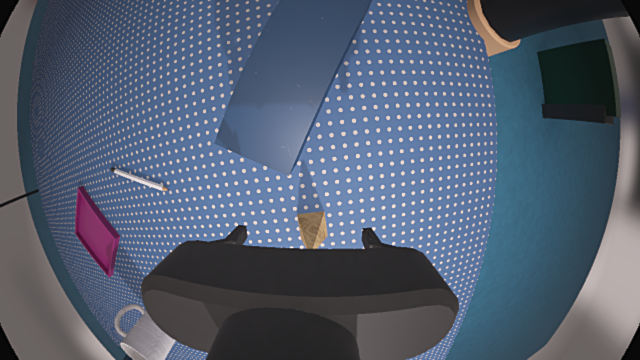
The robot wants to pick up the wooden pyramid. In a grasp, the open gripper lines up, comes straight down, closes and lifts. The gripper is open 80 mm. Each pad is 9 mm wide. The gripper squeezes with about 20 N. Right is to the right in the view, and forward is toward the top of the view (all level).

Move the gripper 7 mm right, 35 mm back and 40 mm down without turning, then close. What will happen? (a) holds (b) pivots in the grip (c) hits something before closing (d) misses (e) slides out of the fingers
a
